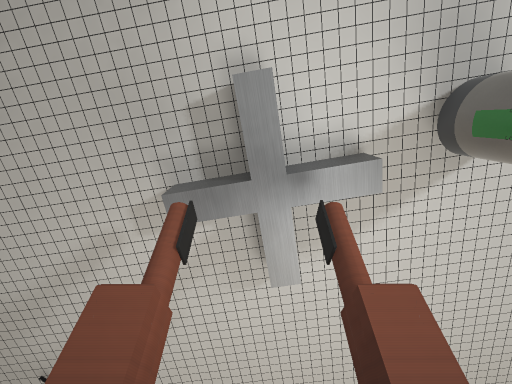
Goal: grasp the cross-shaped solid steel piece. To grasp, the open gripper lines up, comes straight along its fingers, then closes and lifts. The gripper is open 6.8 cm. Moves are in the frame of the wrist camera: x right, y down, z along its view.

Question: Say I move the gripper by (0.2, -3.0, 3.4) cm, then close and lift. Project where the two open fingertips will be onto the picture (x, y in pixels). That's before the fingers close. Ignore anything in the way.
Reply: (211, 163) and (307, 163)

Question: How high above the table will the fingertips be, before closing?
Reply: 0.8 cm

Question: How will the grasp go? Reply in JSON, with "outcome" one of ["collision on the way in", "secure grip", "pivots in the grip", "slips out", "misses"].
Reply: {"outcome": "collision on the way in"}
